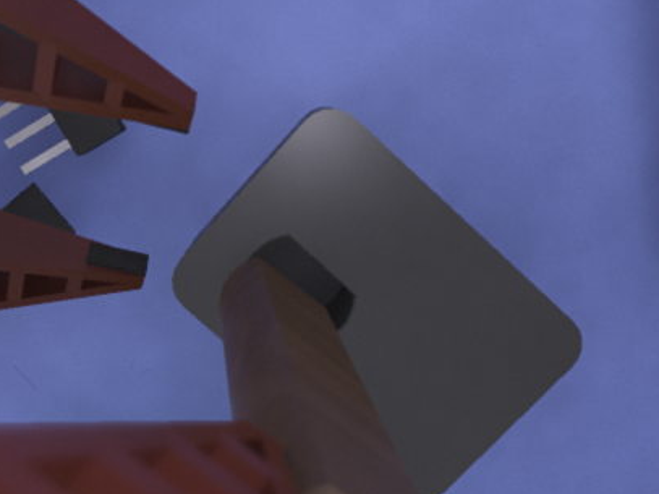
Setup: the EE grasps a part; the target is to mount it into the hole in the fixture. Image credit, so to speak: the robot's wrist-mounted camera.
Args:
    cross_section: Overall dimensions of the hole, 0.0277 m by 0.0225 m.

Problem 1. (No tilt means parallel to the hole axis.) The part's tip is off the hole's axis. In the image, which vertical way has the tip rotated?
Up

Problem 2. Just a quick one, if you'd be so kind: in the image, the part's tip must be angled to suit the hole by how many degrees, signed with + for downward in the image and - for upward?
+4.2°

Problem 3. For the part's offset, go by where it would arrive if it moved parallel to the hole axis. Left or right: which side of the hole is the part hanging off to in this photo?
left

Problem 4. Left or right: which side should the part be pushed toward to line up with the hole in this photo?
right

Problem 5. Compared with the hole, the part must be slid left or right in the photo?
Right

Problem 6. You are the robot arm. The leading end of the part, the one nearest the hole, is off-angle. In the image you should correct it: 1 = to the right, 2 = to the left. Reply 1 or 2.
1

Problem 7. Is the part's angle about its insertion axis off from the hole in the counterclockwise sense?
Yes.

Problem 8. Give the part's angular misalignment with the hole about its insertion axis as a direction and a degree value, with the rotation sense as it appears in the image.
anticlockwise 3.2 deg

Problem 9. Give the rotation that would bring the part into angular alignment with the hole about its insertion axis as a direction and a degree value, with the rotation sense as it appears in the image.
clockwise 3.2 deg
